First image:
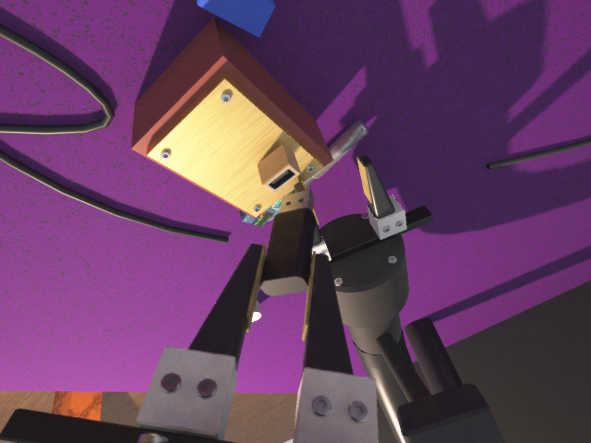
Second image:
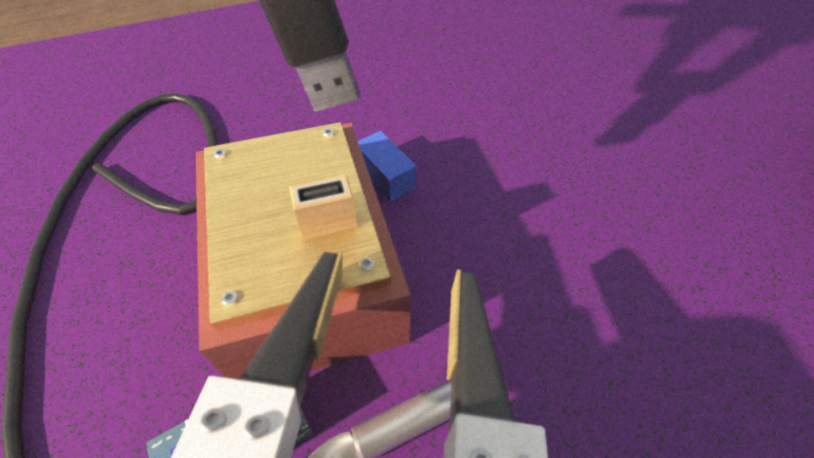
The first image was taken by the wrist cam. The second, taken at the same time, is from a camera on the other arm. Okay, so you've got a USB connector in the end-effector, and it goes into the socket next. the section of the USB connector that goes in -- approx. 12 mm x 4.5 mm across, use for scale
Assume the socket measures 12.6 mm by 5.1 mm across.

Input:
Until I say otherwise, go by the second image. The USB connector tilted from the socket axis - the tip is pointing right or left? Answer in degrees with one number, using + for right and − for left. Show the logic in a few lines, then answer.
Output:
Tip at x=337, y=102
20 mm back along its center line: x=305, y=20
If it were straight, that would be at x=326, y=25
The difference has a component of 19.5 px left
At about 4.57 px/mm, that's 19.5 / 4.57 = 4.3 mm
Its tail end leans asin(4.3 / 20) = 12° that way, so its tip points right
Answer: +12
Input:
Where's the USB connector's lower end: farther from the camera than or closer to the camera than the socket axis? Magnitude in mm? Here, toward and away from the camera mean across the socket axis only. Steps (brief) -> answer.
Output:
The second image: tip at x=337, y=102, socket at x=320, y=191
The first image: tip at x=298, y=196, socket at x=281, y=179
Let g be the gap along the axis, d the offset away from the second image's camera, and s the offset to the right in the second image
s ≈ 8.6 mm
In the second image it looks 20.9 mm out along the axis: 0.68 g + 0.73 d - 0.04 s = 20.9
In the first image it looks 8.2 mm out along the axis: 0.71 g - 0.64 d - 0.29 s = 8.2
Solving: g = 22.4 mm, d = 8.2 mm
Answer: farther, 8.2 mm
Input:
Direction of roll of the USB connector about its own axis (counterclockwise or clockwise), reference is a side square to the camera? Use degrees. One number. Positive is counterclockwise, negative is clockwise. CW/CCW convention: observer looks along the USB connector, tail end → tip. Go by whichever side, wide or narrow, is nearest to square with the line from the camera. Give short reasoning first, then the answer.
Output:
Across its tip, its midline runs from x=315, y=108 to x=360, y=96
Square to the camera, that would run from x=315, y=110 to x=360, y=94
So it's rolled about 17° clockwise
Answer: -17
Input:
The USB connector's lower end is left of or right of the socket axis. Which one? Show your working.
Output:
Tip at x=337, y=102, socket at x=320, y=191
Gap along the axis ≈ 22.4 mm
Pushed straight in, it lands at x=347, y=165
Its miss has a component of 30.4 px right
Scale that way ≈ 3.52 px/mm
Offset = 30.4 / 3.52 = 8.6 mm
Answer: right
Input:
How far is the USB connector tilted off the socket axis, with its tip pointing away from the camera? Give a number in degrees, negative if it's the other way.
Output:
-17
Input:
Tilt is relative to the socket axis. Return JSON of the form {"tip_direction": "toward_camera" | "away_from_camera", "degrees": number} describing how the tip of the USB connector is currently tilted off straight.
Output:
{"tip_direction": "toward_camera", "degrees": 17}
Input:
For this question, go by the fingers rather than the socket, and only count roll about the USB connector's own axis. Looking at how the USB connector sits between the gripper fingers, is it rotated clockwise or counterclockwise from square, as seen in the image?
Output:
Counterclockwise
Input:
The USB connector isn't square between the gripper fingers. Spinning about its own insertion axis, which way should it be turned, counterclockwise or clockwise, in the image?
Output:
clockwise
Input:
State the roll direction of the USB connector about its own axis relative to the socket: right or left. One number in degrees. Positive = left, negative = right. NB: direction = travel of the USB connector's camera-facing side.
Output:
+16
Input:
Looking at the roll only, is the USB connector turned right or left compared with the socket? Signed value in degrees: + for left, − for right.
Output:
+16
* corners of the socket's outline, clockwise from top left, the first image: x=268, y=184, x=288, y=168, x=295, y=174, x=275, y=189
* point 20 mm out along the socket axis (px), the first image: x=291, y=212
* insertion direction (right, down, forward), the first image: [-0.23, -0.76, 0.61]
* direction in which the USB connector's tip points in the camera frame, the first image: [0.11, -0.70, 0.70]
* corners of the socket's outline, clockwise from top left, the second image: x=296, y=189, x=341, y=180, x=344, y=192, x=299, y=202
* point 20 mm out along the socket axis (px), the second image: x=308, y=136
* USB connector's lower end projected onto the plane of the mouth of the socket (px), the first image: x=286, y=159
